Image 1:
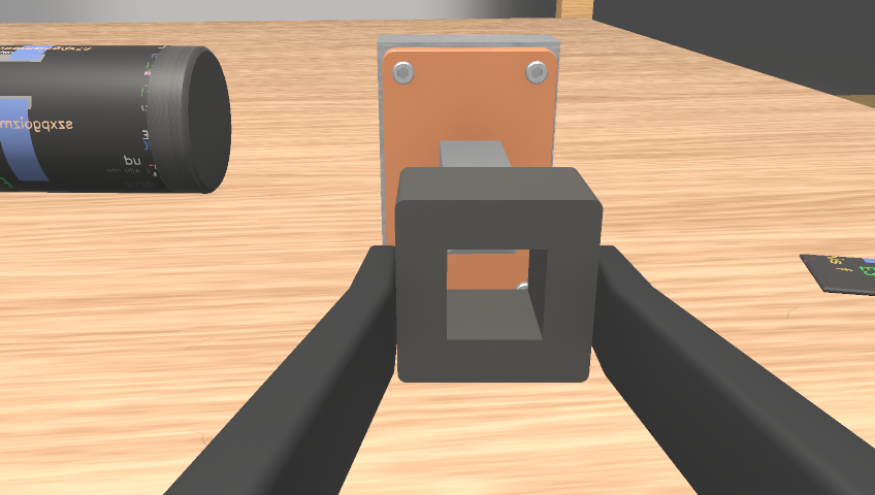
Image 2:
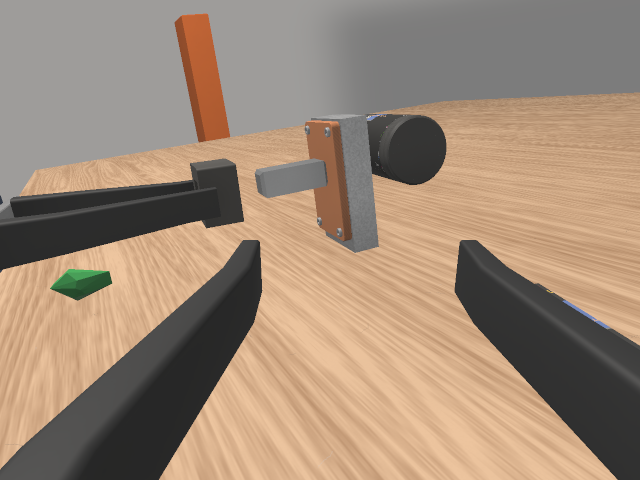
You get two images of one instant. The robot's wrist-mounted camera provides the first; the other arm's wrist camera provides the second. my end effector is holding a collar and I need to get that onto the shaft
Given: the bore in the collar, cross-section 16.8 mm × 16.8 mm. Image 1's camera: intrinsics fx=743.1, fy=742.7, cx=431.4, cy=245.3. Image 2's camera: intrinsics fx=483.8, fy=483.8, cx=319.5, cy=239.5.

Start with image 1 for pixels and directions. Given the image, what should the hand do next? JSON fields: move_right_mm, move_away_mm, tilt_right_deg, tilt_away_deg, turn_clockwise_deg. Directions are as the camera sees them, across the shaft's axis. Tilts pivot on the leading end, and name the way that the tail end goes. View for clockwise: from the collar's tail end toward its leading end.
{"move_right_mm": 0.3, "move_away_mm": 0.0, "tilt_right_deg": 1, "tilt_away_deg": 2, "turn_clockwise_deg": 0}
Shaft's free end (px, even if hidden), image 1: [482, 223]
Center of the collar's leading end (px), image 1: [487, 250]
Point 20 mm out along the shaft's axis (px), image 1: [490, 259]
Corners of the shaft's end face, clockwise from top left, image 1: [454, 197], [510, 196], [508, 248], [454, 249]
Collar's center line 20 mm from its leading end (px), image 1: [495, 291]
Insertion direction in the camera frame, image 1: [-0.02, -0.38, 0.93]
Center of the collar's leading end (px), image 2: [234, 188]
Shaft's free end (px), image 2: [258, 184]
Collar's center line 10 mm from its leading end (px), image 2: [218, 191]
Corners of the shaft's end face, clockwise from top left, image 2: [254, 173], [259, 175], [262, 195], [257, 192]
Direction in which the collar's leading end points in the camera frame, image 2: [0.93, -0.19, 0.31]
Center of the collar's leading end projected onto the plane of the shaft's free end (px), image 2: [258, 184]
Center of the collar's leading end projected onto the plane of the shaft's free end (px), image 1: [480, 223]
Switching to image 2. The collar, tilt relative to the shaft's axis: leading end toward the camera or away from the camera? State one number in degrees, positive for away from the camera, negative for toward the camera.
-1
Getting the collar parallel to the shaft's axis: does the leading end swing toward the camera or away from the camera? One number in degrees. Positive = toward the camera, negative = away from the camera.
-1
